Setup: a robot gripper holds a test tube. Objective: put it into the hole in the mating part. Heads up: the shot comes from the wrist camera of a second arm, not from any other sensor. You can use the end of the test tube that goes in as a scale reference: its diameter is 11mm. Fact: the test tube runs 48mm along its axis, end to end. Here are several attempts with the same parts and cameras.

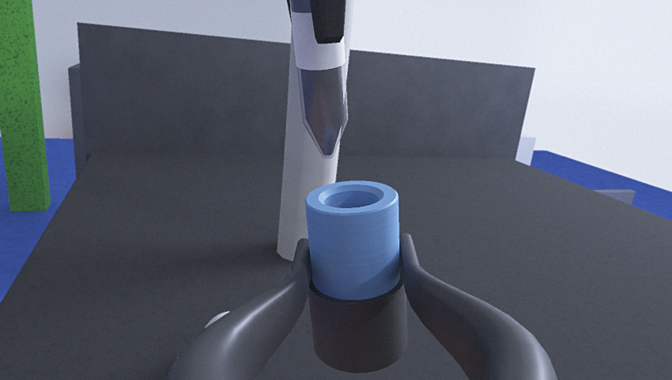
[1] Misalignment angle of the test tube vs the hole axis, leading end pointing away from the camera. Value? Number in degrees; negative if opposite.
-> 10

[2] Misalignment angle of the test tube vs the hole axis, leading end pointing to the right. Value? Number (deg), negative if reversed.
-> 0
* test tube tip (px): [328, 156]
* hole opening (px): [351, 195]

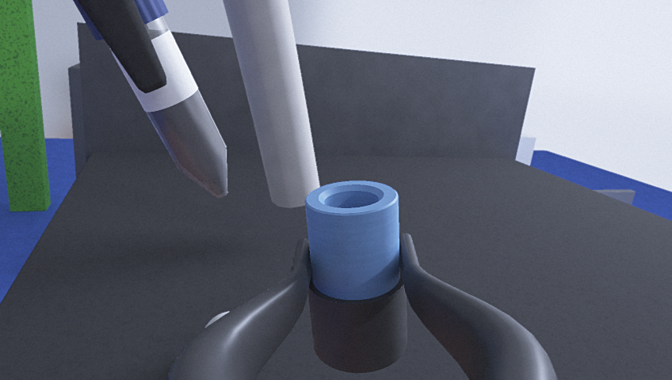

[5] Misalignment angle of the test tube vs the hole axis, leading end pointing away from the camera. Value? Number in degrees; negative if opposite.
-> 10

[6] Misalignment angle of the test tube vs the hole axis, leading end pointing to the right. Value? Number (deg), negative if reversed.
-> 15
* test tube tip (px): [221, 194]
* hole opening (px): [351, 195]

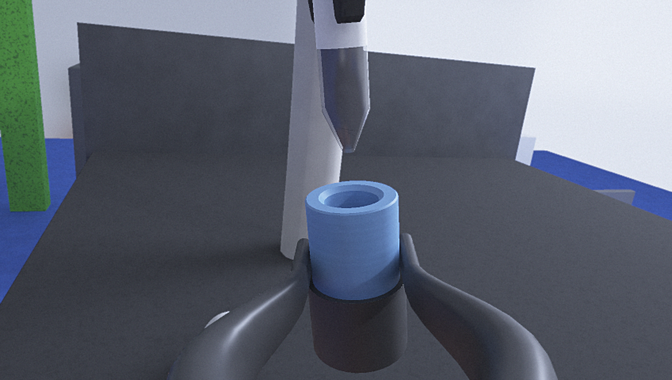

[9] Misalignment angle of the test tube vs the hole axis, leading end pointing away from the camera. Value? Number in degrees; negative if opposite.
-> 0

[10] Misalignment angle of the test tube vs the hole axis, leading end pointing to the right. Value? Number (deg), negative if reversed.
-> 0
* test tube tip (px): [348, 151]
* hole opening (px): [351, 195]

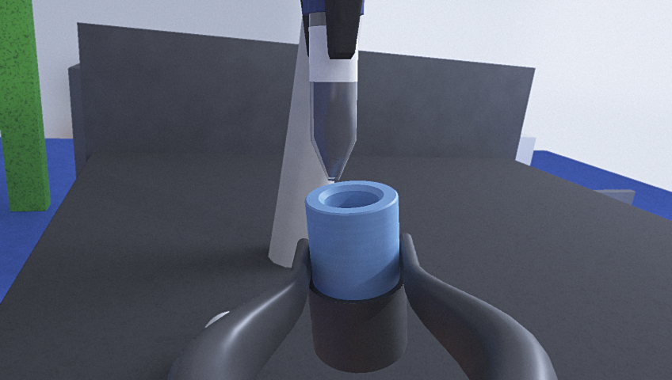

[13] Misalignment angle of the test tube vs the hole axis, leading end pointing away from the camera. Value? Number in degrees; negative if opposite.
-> -5

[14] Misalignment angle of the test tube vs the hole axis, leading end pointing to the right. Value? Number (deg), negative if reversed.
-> -4
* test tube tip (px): [333, 179]
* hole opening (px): [351, 195]

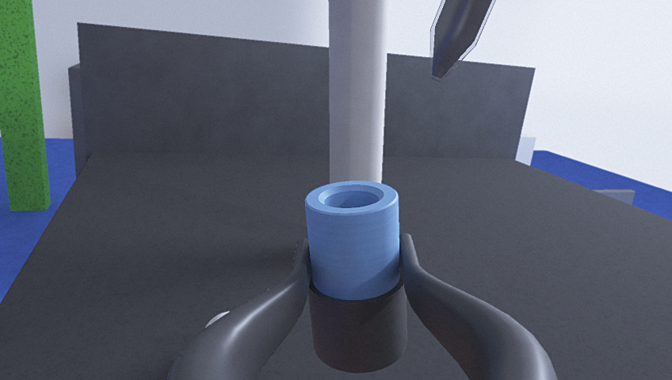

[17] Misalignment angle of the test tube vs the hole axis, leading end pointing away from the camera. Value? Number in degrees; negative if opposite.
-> 0

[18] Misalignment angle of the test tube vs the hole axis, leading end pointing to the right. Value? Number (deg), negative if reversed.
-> -23
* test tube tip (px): [435, 79]
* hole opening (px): [351, 195]

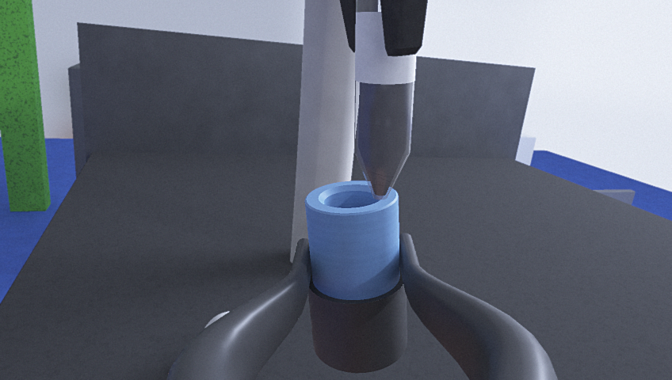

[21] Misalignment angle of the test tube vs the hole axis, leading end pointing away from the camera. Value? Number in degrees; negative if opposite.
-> 1

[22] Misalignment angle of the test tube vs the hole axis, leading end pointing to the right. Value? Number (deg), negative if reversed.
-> -4
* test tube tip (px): [380, 197]
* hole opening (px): [351, 195]

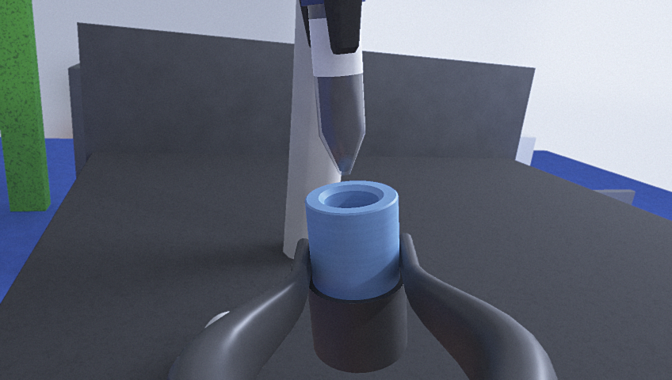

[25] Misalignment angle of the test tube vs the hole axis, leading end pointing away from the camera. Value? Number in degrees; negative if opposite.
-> 0

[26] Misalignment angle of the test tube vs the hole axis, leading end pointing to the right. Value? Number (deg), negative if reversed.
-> 0
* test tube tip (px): [344, 173]
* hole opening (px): [351, 195]

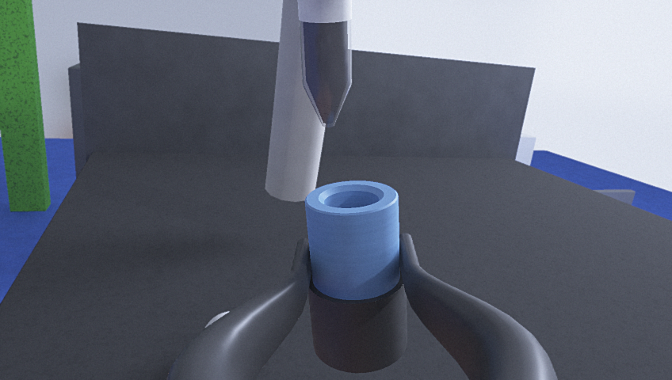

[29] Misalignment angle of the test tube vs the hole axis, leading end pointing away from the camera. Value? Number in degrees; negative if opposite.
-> 8

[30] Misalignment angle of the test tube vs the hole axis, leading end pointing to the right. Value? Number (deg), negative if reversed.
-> -3
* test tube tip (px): [328, 125]
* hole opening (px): [351, 195]
